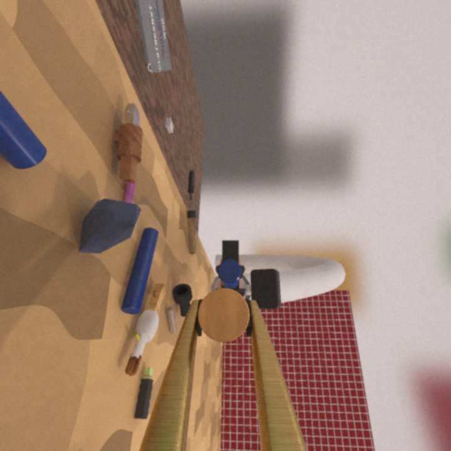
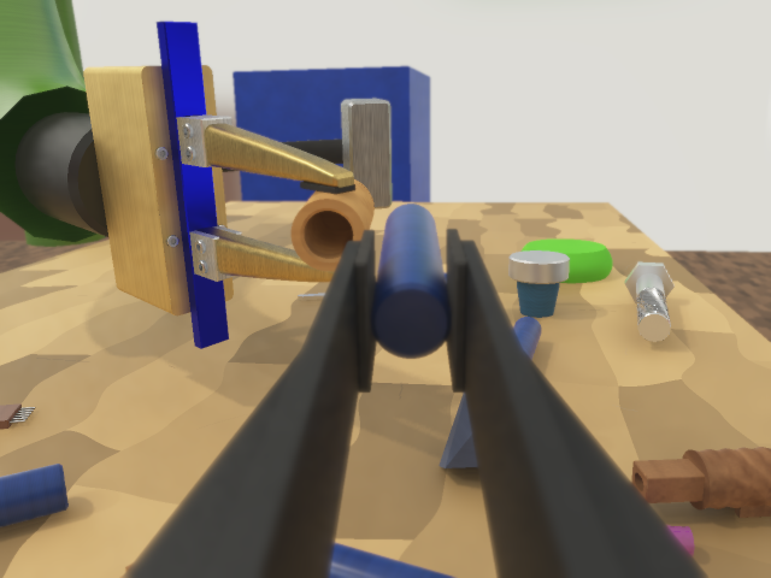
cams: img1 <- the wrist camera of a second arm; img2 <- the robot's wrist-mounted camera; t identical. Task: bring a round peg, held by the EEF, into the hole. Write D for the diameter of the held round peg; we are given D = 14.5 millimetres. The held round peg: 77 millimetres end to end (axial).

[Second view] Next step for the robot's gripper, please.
Shift the round peg 24.3 mm left and 3.5 mm down in the image. Then slide it straight in.
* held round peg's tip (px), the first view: (229, 270)
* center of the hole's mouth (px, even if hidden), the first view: (224, 313)
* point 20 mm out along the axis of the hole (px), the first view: (224, 313)
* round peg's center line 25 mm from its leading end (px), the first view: (229, 275)
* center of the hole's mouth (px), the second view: (328, 235)
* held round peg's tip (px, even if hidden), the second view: (410, 227)
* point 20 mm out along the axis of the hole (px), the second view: (318, 254)
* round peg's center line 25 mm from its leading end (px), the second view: (410, 249)
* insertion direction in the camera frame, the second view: [0.05, -0.32, 0.95]
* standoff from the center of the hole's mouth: 3.5 mm
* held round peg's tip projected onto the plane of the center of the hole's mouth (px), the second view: (410, 225)
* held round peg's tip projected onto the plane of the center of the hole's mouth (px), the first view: (229, 270)
